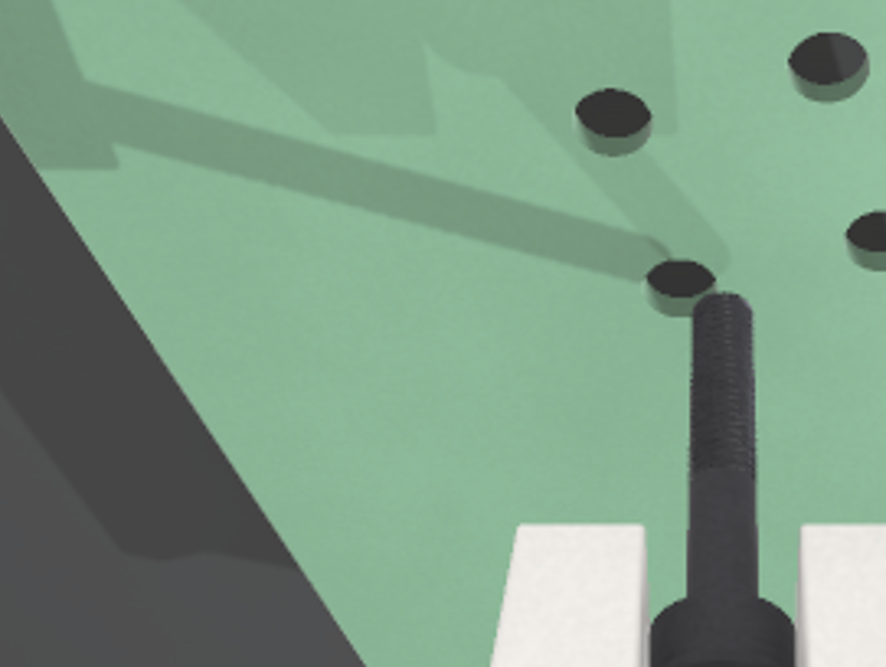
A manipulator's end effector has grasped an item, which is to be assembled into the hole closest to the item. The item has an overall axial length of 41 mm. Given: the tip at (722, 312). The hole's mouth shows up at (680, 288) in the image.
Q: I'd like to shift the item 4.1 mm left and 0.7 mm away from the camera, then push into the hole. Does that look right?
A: Not yet. Tilt the item's tail end 4.2° toward the camera, pivoting on its tip. Then make that move, and push it straight in.

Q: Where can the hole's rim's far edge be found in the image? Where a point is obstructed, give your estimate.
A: (679, 317)

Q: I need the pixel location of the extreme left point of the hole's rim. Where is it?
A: (642, 288)

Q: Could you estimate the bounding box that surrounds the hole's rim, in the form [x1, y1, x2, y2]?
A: [642, 259, 717, 317]

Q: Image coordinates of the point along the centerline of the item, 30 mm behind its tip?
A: (722, 574)

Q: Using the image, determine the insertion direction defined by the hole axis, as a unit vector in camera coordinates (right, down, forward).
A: [0.00, -0.57, 0.82]

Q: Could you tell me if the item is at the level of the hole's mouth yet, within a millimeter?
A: no

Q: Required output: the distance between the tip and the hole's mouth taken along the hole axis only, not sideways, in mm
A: 4.3 mm

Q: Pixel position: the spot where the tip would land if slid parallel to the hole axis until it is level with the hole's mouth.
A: (722, 284)

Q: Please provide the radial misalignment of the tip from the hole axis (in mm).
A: 4.2 mm
